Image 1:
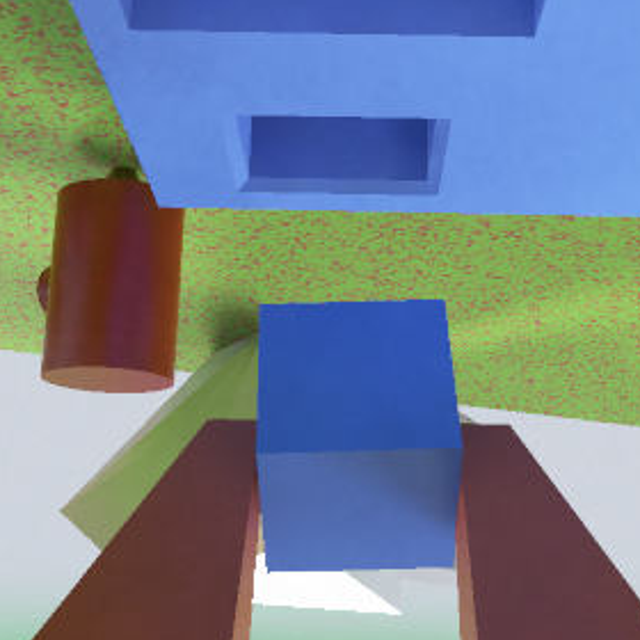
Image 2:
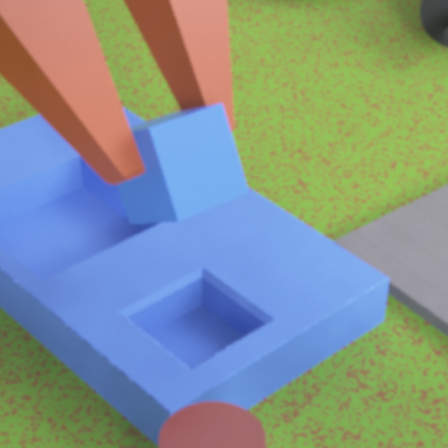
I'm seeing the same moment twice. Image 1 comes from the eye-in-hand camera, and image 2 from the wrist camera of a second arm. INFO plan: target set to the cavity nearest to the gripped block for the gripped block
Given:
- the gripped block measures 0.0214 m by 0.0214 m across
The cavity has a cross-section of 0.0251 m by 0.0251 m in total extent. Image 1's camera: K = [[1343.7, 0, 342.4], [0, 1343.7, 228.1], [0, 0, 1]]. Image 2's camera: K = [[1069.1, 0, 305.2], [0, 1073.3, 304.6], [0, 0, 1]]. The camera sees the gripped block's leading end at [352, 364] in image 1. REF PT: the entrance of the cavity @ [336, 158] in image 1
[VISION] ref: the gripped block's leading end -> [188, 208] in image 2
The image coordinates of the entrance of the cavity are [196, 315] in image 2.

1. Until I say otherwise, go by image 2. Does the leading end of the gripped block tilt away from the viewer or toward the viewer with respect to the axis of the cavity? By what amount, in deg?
26° toward
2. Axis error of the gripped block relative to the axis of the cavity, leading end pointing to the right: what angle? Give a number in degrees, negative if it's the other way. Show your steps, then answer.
Leading end at [188, 208]
20 mm back along its center line: [163, 127]
If it were straight, that would be at [187, 136]
The difference has a component of 24.4 px to the left
At about 4.32 px/mm, that's 24.4 / 4.32 = 5.6 mm
Its back end leans asin(5.6 / 20) = 16° that way, so its leading end points to the right
Answer: 16
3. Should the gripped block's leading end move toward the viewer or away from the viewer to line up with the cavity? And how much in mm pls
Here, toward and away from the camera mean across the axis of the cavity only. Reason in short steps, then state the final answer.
Image 2: leading end at [188, 208], cavity at [196, 315]
Image 1: leading end at [352, 364], cavity at [336, 158]
Let g be the gap along the axis, d the offset away from image 2's camera, and s the offset to the right in image 2
s ≈ -1.5 mm
In image 2 it looks 25.8 mm out along the axis: 0.76 g + 0.65 d = 25.8
In image 1 it looks 24.8 mm out along the axis: 0.93 g - 0.28 d + 0.22 s = 24.8
Solving: g = 28.8 mm, d = 6.0 mm
Answer: 6.0 mm toward
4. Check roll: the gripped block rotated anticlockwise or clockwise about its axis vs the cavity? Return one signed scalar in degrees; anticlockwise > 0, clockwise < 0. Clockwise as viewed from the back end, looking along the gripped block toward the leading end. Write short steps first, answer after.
Across its leading end, its midline runs from [153, 223] to [222, 194]
Matched to the cavity, that would run from [153, 223] to [222, 194]
So it's rolled about 0°
Answer: 0
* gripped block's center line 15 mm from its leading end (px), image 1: [357, 463]
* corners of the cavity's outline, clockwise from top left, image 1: [232, 119], [437, 123], [427, 191], [248, 188]
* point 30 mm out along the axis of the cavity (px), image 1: [330, 383]
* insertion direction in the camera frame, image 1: [0.02, -0.95, 0.31]
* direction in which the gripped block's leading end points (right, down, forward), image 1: [-0.03, -0.66, 0.75]
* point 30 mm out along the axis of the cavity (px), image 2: [195, 219]
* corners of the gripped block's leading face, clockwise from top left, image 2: [129, 224], [197, 196], [248, 192], [178, 221]
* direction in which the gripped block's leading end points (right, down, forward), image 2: [0.27, 0.93, 0.26]
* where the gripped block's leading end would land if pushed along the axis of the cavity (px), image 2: [190, 300]
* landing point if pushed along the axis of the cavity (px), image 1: [357, 142]
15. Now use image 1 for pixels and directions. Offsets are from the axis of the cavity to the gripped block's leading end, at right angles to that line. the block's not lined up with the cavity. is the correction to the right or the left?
to the left
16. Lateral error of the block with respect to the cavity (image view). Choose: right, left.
Right
